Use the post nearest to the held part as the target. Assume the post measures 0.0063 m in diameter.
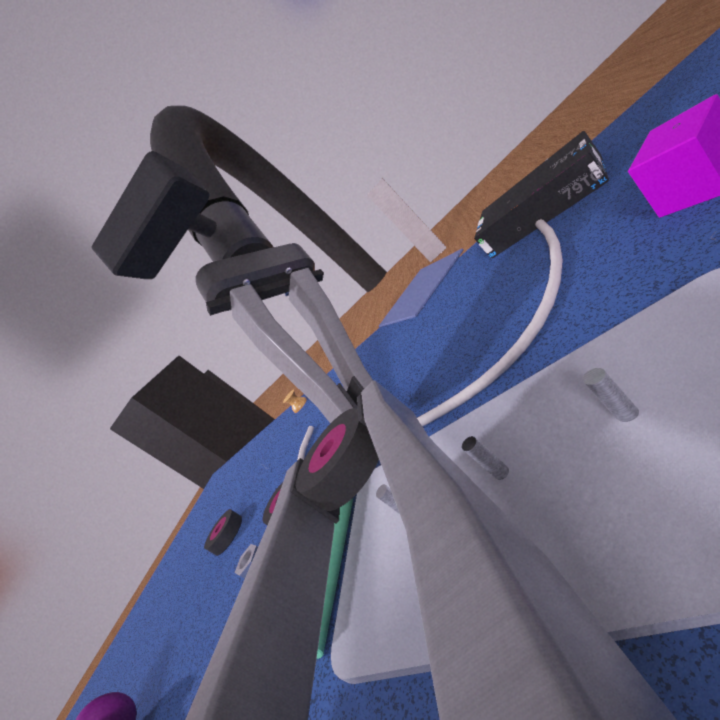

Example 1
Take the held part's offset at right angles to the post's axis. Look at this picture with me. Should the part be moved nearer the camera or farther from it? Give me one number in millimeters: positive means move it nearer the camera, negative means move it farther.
-5 mm
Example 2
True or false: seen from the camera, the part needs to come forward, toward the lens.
False
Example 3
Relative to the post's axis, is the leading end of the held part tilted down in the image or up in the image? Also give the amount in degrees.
0 degrees
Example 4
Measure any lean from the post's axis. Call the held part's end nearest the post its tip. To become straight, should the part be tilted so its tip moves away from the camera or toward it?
It should be tilted so its tip moves away from the camera.
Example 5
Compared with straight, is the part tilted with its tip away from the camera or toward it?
It's tilted with its tip toward the camera.
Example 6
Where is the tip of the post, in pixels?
(381, 491)
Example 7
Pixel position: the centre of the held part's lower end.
(352, 466)
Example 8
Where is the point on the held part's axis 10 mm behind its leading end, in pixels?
(332, 452)
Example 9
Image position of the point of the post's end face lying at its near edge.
(384, 493)
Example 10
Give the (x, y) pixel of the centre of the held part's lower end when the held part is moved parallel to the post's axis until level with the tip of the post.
(387, 493)
